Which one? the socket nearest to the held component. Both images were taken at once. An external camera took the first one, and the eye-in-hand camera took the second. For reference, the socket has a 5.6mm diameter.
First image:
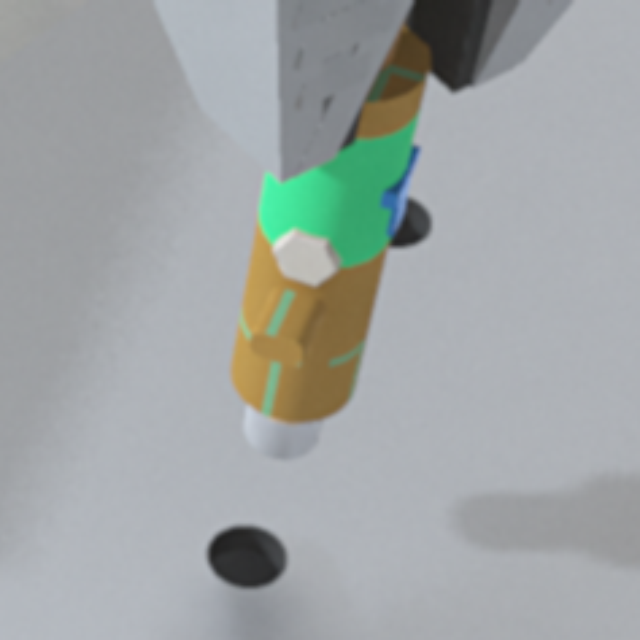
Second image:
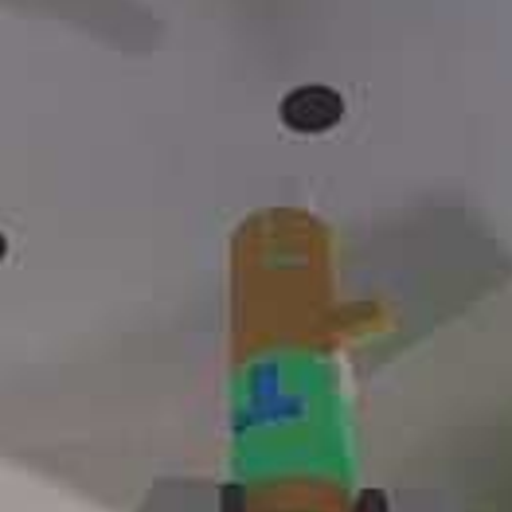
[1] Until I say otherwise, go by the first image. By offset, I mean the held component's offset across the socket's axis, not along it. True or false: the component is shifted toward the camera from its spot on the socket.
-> False
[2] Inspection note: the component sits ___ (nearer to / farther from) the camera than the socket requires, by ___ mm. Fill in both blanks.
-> Farther from, 3.5 mm
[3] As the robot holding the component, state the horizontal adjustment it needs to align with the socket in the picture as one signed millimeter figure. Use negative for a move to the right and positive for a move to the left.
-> +0.9 mm
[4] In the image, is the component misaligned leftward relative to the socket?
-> No
